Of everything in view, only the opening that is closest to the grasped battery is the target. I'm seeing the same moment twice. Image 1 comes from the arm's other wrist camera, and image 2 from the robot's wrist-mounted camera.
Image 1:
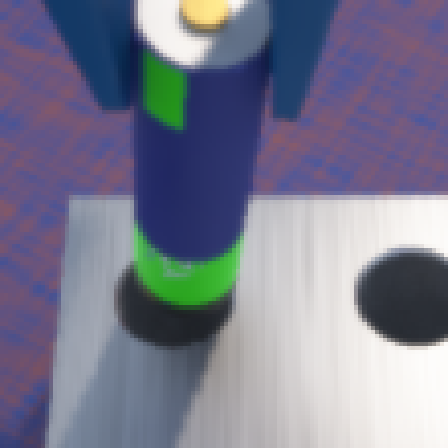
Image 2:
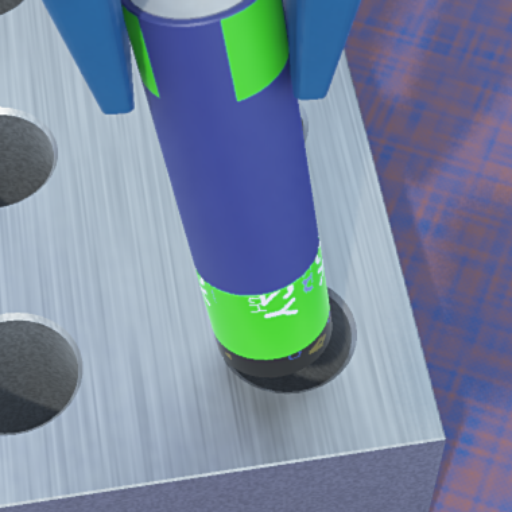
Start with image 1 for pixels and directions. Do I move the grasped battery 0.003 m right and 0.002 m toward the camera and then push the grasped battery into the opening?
Not yet. That move goes the wrong way. Swing the grasped battery's top 5° left and 7° away from the camera, pivoting on its tip. Move the grasped battery 0.003 m left and 0.002 m toward the camera. Then slide it straight in.
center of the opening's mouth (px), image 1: (174, 296)
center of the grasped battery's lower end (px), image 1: (186, 272)
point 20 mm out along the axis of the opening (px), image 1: (165, 228)
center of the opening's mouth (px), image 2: (287, 333)
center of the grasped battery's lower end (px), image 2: (274, 331)
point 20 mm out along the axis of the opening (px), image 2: (287, 257)
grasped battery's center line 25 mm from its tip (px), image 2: (249, 219)
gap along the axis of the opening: 0.004 m
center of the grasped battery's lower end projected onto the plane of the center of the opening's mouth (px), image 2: (274, 346)
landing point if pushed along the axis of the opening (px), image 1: (188, 286)

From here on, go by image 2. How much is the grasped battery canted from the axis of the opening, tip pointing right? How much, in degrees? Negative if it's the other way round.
7

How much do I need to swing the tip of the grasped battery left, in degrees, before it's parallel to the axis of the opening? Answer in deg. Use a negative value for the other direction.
7
